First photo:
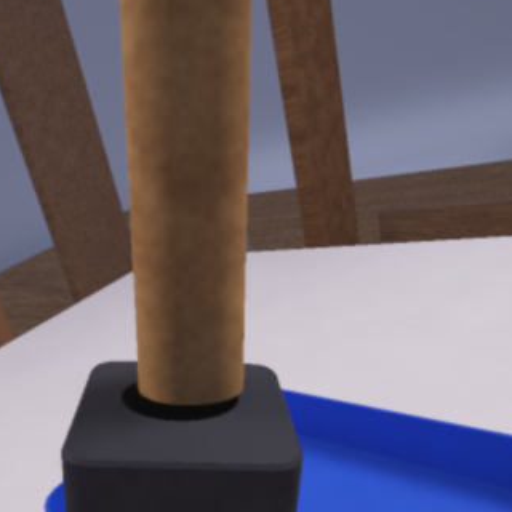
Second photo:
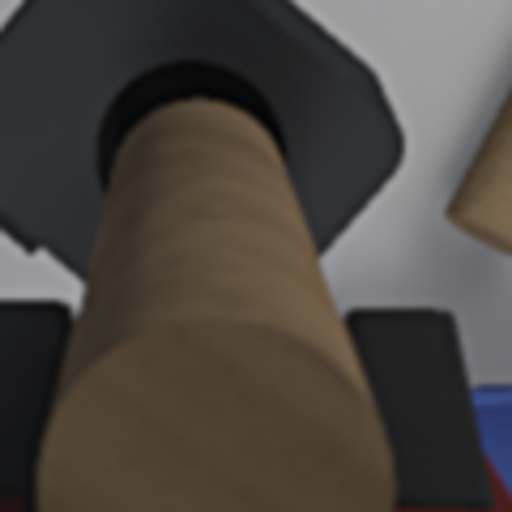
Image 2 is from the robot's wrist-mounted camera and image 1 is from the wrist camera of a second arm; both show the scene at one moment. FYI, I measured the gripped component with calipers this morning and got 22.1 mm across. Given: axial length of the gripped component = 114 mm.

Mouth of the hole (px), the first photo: x=179, y=396
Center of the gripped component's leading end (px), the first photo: x=190, y=386
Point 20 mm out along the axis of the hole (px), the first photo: x=181, y=300
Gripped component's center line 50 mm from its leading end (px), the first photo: x=187, y=121
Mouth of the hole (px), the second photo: x=189, y=154
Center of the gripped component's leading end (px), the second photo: x=198, y=187
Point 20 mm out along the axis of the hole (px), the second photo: x=179, y=179
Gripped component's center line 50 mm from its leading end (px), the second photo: x=203, y=271
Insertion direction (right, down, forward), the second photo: [0.09, -0.11, 0.99]
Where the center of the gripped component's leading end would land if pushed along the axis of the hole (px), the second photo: x=198, y=186
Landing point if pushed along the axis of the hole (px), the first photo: x=190, y=390

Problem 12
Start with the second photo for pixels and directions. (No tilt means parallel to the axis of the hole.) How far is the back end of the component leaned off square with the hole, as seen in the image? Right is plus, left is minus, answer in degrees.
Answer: 3.8°

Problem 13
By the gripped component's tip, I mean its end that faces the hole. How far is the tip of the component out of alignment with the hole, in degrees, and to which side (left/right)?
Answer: 3.8 degrees, left

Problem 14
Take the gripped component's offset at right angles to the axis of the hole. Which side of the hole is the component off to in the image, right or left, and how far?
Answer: Right, 1 mm

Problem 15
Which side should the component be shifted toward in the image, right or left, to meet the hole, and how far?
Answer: Left, 1 mm

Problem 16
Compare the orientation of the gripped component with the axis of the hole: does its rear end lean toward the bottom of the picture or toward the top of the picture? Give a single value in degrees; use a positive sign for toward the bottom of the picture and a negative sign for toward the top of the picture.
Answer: +0.2

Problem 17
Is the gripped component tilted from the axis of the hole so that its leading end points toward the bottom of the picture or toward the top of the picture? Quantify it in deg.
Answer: Up, 0.2 degrees

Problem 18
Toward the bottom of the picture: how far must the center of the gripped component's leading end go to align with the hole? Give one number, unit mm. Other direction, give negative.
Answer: -4

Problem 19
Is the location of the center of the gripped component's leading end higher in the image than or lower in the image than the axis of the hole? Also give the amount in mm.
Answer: Lower, 4 mm
